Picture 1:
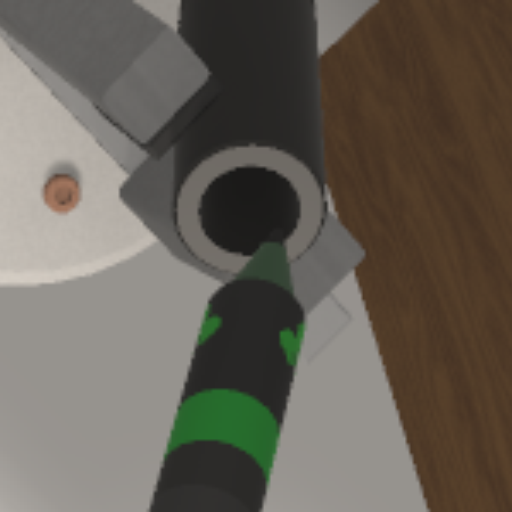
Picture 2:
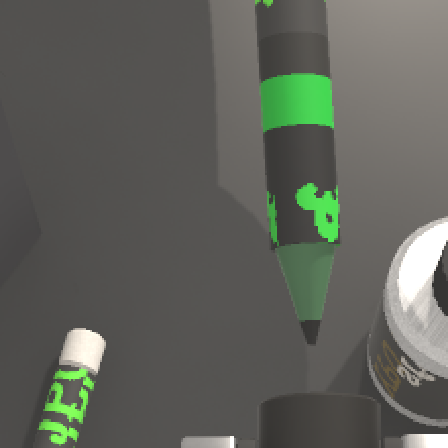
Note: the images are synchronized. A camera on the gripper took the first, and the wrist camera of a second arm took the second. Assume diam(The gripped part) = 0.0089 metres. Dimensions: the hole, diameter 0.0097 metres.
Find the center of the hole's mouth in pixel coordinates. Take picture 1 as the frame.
(249, 211)
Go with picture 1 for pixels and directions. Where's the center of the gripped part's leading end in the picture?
(278, 232)
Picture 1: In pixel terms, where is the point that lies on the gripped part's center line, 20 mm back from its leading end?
(239, 379)
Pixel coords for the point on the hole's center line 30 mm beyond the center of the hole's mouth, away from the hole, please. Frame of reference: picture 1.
(252, 409)
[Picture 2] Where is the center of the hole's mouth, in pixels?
(318, 403)
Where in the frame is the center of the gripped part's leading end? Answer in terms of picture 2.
(311, 344)
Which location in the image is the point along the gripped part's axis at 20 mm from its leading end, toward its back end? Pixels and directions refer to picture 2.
(301, 184)
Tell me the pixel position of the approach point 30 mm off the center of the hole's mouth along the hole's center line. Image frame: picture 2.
(315, 166)
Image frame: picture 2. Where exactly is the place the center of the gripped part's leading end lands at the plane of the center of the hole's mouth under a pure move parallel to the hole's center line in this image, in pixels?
(312, 408)
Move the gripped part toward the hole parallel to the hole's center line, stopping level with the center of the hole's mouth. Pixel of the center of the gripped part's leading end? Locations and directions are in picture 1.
(276, 183)
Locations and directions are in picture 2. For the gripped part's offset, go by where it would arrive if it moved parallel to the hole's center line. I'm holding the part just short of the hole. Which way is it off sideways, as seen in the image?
Left.
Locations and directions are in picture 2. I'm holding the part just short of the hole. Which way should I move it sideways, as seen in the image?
Right.
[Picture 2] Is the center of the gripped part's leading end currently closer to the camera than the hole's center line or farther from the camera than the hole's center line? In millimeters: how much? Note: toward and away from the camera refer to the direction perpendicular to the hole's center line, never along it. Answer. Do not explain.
4 mm farther
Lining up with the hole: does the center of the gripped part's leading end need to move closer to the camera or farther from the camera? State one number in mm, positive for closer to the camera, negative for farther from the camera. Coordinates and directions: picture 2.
4
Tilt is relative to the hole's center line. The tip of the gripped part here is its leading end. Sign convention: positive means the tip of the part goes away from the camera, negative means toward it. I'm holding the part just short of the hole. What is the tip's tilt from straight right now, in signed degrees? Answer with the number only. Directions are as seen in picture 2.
11
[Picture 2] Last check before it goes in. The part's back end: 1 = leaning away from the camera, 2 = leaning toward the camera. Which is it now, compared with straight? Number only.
2
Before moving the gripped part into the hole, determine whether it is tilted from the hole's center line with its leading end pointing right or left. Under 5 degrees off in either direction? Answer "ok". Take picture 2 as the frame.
ok
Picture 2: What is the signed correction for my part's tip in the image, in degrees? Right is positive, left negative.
-3°
